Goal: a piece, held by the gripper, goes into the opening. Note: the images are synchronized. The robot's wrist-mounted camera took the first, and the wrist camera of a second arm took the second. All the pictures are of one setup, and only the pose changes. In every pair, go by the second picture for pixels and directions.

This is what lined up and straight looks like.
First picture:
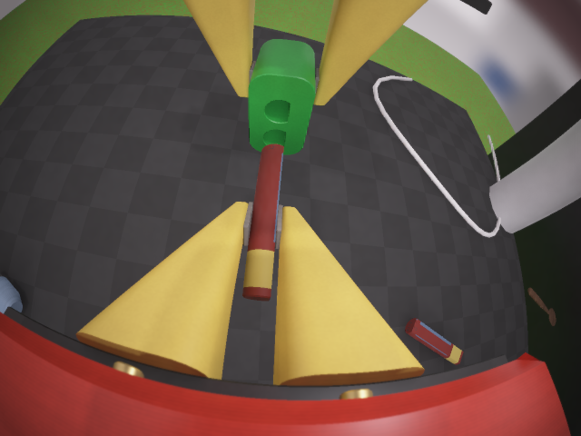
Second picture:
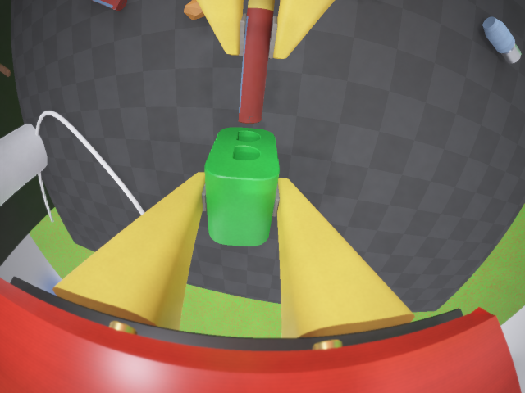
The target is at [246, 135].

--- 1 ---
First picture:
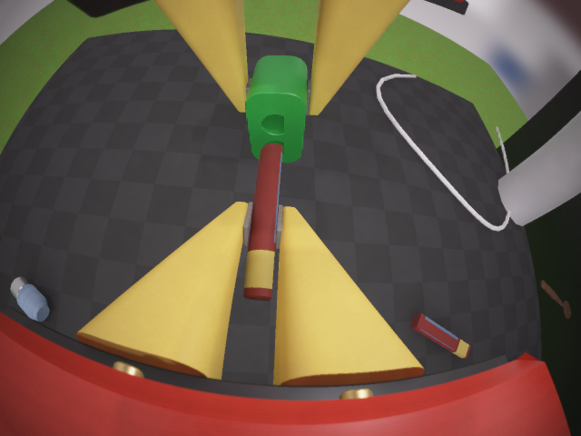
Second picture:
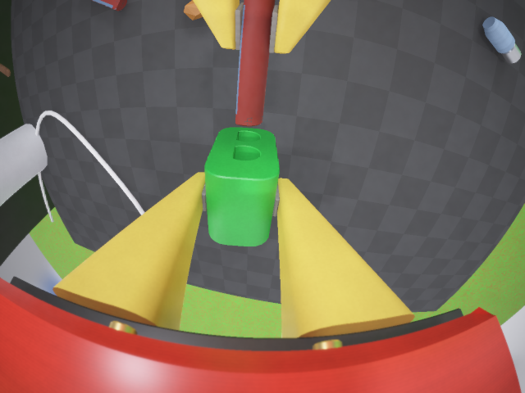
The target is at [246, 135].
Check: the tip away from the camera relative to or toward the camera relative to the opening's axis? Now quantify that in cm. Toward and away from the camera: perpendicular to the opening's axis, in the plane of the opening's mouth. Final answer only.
1.06 cm toward
